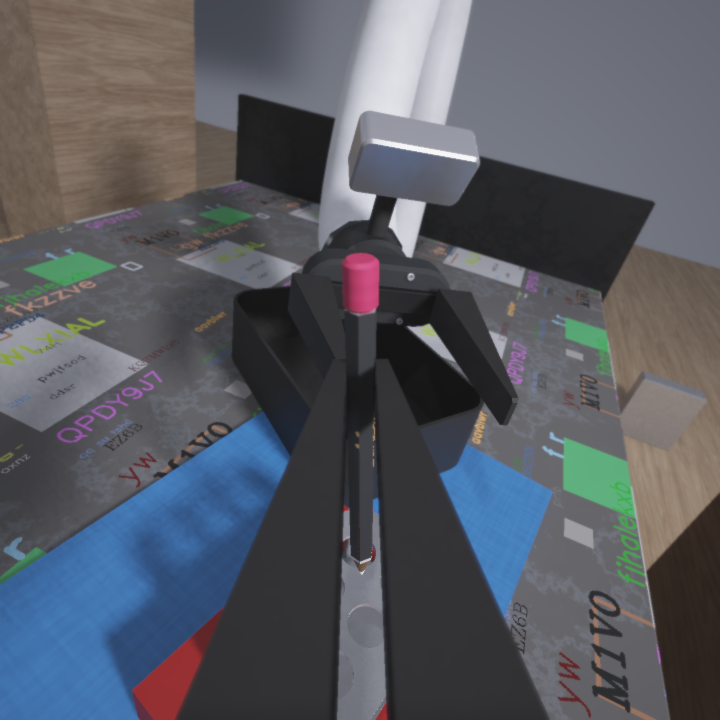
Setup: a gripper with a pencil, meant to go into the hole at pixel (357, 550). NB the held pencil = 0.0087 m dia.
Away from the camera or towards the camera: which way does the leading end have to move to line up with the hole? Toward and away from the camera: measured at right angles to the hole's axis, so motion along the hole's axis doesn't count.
Away

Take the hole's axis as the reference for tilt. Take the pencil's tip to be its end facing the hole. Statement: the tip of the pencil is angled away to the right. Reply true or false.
true

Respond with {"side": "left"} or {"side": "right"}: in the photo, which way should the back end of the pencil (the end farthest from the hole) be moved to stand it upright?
{"side": "right"}
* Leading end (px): (361, 573)
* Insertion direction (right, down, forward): [-0.18, 0.82, 0.55]
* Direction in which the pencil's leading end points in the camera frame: [0.00, 0.83, 0.55]
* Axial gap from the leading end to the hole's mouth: 11.4 mm
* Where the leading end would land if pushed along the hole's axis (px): (356, 589)
